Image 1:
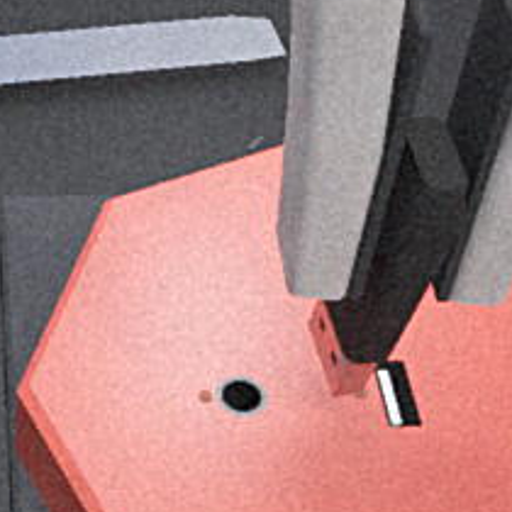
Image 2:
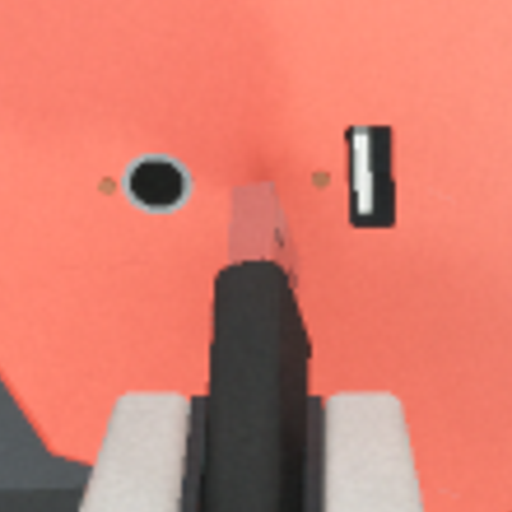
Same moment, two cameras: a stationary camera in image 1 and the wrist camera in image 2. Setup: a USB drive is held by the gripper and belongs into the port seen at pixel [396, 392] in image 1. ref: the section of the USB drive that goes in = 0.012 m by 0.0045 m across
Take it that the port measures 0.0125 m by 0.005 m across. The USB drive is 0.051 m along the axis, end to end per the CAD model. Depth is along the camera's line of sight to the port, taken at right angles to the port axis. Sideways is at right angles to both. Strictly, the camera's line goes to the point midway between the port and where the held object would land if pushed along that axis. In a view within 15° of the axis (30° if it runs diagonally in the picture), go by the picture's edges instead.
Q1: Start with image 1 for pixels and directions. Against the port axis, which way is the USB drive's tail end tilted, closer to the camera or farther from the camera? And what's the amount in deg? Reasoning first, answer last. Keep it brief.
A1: If it were straight, the USB drive would be seen about 42° from end-on
It's seen about 30° from end-on
Its tail end leans 42 - 30 = 12° closer to the camera, so its tip points farther from the camera
Answer: closer, 12°

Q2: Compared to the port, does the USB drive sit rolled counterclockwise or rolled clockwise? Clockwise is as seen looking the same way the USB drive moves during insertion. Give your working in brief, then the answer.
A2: Across its tip, its midline runs from (319, 360) to (349, 354)
Matched to the port, that would run from (318, 357) to (350, 357)
So it's rolled about 10° counterclockwise
Answer: counterclockwise

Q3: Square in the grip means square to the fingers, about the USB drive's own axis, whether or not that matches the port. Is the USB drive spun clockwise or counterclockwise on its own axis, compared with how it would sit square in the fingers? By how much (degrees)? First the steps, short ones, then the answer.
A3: Across its tip, its midline runs from (319, 360) to (349, 354)
Square in the fingers, that would run from (318, 356) to (350, 358)
So it's rolled about 13° counterclockwise
Answer: counterclockwise, 13°

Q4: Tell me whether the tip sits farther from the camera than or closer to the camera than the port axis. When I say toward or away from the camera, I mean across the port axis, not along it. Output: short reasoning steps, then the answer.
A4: Image 1: tip at (334, 357), port at (396, 392)
Image 2: tip at (266, 223), port at (370, 177)
Let g be the gap along the axis, d the offset away from image 1's camera, and s the offset to the right in image 1
s ≈ -9.7 mm
In image 1 it looks 2.0 mm out along the axis: 0.66 g + 0.75 d + 0.02 s = 2.0
In image 2 it looks 5.1 mm out along the axis: 0.5 g - 0.82 d + 0.29 s = 5.1
Solving: g = 8.4 mm, d = -4.5 mm
Answer: closer

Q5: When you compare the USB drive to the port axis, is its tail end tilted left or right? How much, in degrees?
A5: right, 6°

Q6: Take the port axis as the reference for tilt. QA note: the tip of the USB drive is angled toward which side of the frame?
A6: Left

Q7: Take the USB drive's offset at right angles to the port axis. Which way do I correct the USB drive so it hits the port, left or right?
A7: right
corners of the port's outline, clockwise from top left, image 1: (370, 360), (403, 359), (423, 426), (389, 427)
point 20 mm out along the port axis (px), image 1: (425, 300)
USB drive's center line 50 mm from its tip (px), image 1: (431, 158)
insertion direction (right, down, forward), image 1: [-0.04, 0.72, 0.69]
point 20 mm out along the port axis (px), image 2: (367, 278)
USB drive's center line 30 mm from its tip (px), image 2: (258, 448)
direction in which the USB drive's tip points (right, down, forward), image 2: [0.00, -0.70, 0.71]
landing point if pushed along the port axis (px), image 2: (270, 182)
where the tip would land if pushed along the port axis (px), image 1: (324, 395)

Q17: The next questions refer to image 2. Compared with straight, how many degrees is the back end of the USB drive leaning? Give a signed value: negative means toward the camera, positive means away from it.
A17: +13°

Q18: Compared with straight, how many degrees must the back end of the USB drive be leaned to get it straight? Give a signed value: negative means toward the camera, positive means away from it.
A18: -13°
